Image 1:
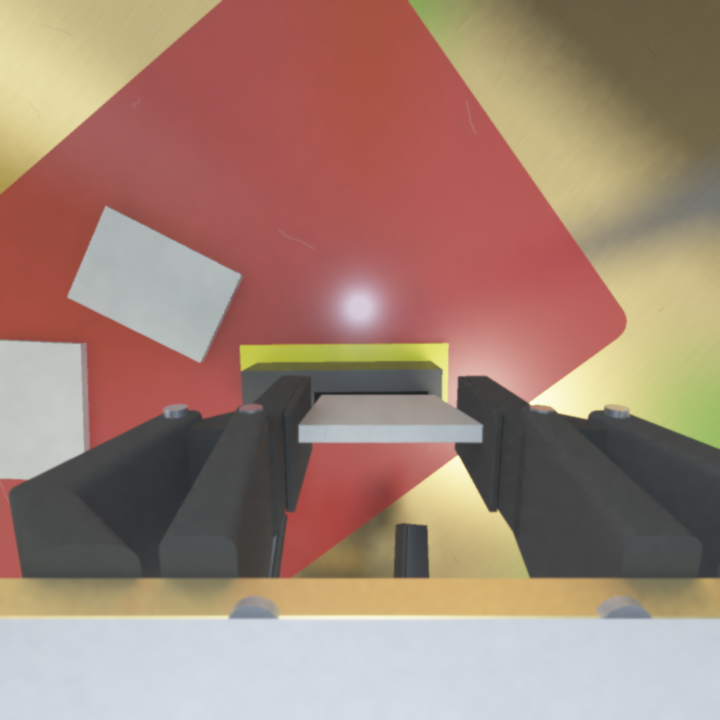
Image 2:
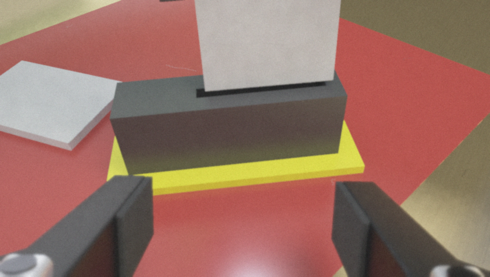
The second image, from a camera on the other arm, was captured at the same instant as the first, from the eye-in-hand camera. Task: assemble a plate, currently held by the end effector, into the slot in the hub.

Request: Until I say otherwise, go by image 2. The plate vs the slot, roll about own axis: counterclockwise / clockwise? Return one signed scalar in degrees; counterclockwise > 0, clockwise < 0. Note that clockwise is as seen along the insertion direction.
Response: -1
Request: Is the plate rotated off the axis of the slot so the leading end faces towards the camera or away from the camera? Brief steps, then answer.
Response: Leading end at [268, 83]
20 mm back along its center line: [268, 27]
If it were straight, that would be at [269, 30]
The difference has a component of 2.8 px away from the camera
At about 1.54 px/mm, that's 2.8 / 1.54 = 1.8 mm
Its back end leans asin(1.8 / 20) = 5° that way, so its leading end points towards the camera
Answer: Towards
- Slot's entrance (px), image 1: [371, 398]
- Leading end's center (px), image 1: [378, 400]
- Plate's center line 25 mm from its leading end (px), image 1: [381, 409]
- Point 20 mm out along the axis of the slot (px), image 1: [372, 410]
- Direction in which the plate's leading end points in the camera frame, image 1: [0.00, -0.03, 1.00]
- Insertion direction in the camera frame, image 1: [0.00, -0.12, 0.99]
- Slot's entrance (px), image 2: [260, 87]
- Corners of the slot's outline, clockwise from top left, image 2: [195, 88], [322, 77], [326, 85], [196, 98]
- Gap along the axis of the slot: 1.8 mm
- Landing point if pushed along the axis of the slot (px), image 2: [268, 87]
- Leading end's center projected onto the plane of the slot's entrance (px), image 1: [378, 399]
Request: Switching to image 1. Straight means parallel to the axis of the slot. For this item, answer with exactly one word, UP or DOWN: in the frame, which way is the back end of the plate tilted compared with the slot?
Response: UP
